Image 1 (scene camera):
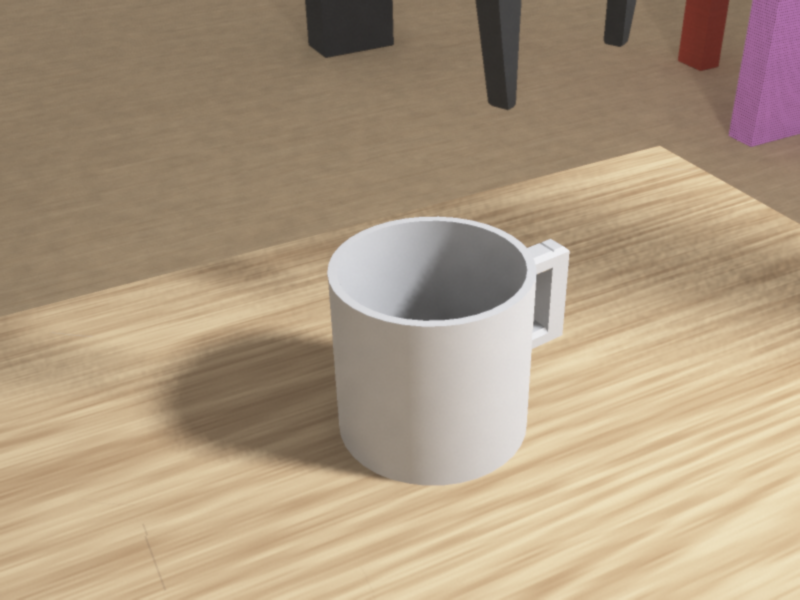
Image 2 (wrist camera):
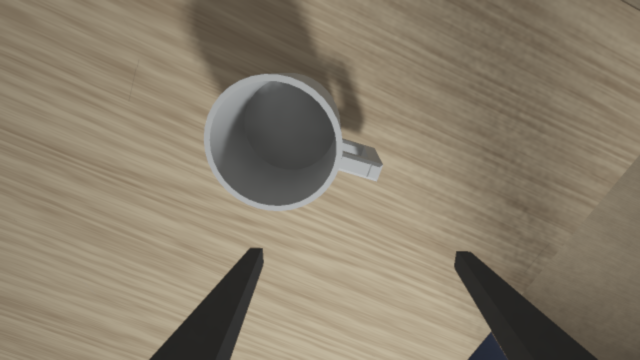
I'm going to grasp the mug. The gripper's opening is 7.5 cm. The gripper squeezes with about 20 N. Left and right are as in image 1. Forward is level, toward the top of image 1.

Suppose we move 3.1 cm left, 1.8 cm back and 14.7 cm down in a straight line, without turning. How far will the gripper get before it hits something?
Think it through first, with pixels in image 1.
Path of the gripper's tip: [562, 73] to [473, 412]
Height above the table: 14.9 cm to 0.3 cm
After 8.7 cm, a finger hits the mug at [549, 241].
Answer: About 8.7 cm
